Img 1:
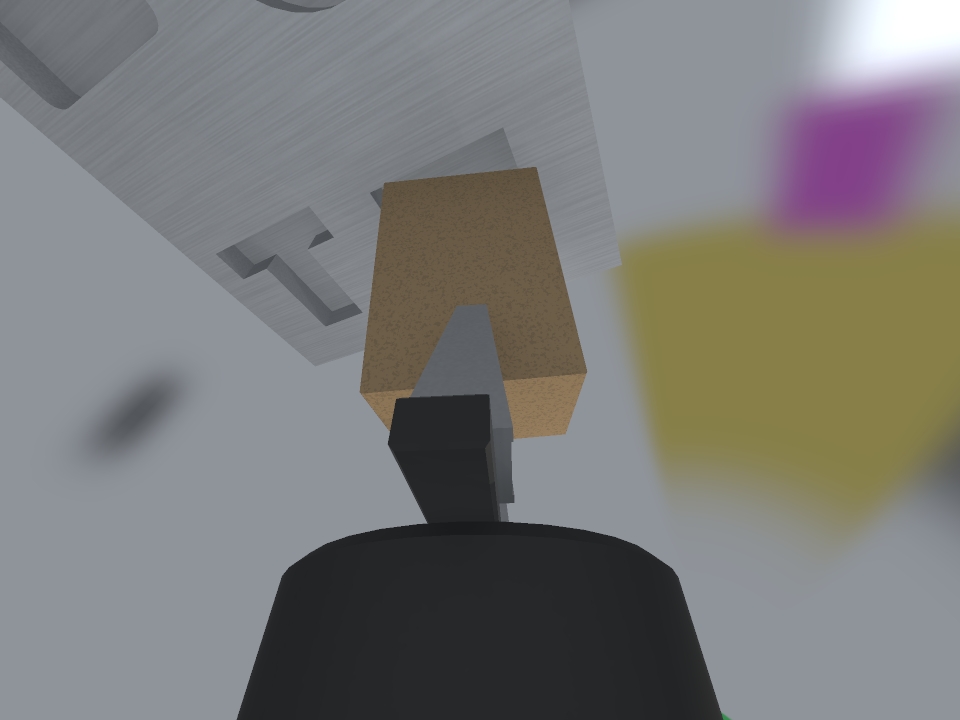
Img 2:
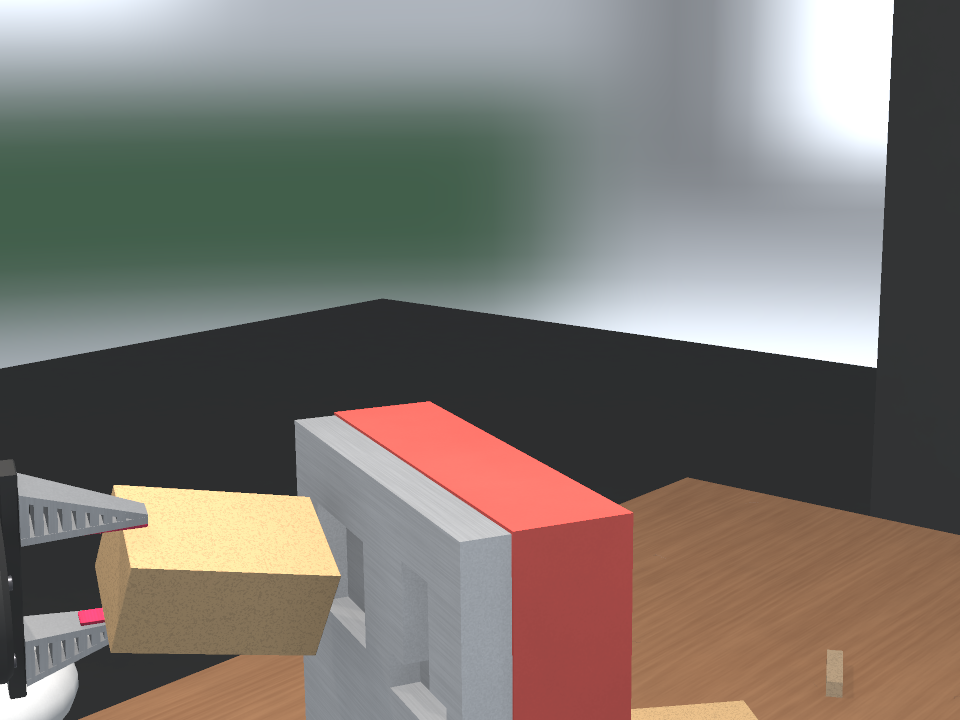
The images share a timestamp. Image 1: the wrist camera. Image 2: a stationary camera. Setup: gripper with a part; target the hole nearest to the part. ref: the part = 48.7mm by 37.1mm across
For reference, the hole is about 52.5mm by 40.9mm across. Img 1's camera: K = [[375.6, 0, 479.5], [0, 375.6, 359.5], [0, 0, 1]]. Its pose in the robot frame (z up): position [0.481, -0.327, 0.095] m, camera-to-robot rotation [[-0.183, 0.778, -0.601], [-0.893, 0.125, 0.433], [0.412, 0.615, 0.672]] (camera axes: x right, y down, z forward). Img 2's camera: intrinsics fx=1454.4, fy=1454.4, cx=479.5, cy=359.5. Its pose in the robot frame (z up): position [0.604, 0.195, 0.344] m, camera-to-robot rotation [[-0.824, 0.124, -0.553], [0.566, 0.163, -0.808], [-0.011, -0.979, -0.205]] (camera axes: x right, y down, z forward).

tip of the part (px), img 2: x=312, y=574
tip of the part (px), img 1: x=465, y=222

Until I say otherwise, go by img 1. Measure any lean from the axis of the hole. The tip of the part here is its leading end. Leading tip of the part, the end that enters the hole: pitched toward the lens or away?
Toward the lens

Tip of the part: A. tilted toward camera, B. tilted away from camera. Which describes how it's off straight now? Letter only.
A
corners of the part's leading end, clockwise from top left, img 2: x=310, y=497, x=341, y=576, x=315, y=655, x=287, y=573

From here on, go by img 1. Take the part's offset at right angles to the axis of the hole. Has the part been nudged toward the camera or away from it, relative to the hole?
Toward it

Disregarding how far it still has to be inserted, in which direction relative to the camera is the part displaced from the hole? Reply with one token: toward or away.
toward
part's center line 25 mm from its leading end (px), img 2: x=248, y=572
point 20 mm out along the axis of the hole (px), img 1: x=455, y=242

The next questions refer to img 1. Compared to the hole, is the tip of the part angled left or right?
Left.

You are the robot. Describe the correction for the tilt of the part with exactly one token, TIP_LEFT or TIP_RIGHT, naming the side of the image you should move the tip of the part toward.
TIP_RIGHT
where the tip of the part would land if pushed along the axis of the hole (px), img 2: x=337, y=570
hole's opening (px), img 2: x=340, y=572
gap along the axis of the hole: 9.8 mm
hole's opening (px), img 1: x=458, y=214

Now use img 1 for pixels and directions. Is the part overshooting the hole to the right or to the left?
right

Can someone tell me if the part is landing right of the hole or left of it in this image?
It's landing right of it.

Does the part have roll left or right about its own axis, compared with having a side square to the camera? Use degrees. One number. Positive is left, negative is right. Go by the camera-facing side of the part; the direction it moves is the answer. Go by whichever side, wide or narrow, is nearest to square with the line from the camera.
3

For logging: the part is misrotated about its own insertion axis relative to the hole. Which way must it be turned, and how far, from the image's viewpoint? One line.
counterclockwise 20 degrees

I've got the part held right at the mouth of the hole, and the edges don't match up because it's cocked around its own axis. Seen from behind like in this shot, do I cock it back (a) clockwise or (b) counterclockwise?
b
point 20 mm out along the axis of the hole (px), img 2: x=289, y=581
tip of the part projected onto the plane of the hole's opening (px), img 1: x=466, y=209
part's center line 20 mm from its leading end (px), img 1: x=468, y=262

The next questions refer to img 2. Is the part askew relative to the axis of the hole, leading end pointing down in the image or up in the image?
down

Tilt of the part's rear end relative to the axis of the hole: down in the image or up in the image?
up

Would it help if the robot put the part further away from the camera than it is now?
No
